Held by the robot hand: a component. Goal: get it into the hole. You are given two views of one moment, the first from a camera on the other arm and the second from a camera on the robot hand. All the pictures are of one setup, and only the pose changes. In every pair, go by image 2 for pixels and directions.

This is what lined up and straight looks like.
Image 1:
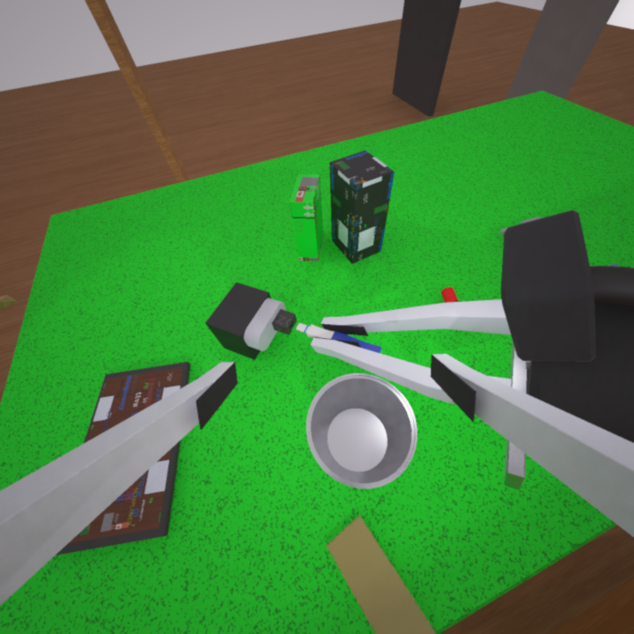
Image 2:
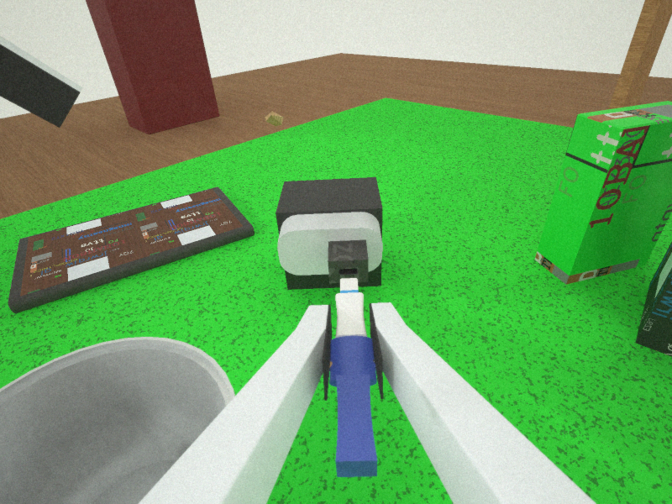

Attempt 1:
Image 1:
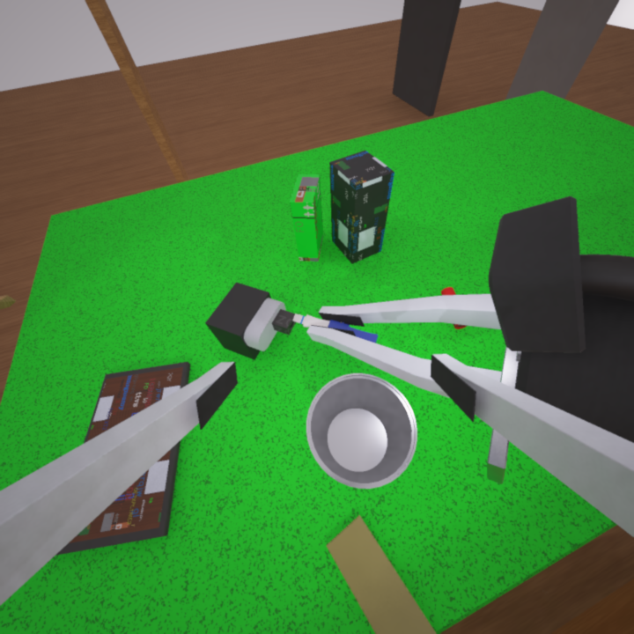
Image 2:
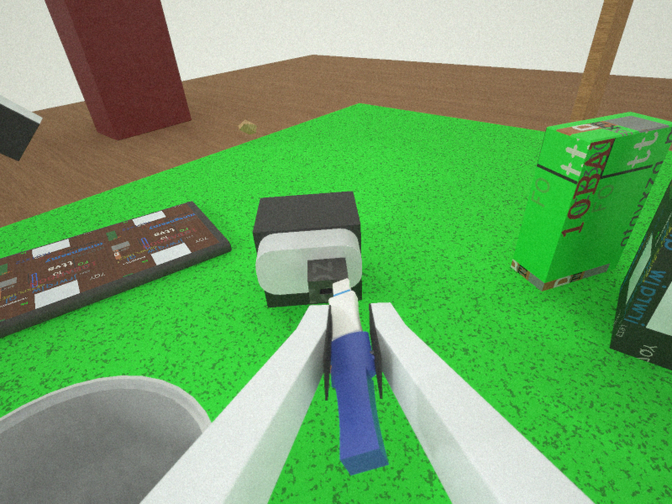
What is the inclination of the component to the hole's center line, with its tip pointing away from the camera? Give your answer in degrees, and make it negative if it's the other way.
+3
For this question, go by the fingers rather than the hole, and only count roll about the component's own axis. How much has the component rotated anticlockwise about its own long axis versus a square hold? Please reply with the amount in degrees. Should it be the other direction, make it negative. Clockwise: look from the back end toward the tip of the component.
+19
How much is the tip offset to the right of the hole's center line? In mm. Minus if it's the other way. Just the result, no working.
+4.8
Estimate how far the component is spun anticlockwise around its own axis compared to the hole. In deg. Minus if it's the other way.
+18
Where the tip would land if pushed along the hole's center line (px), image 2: (340,282)
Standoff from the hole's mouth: 0.2 mm
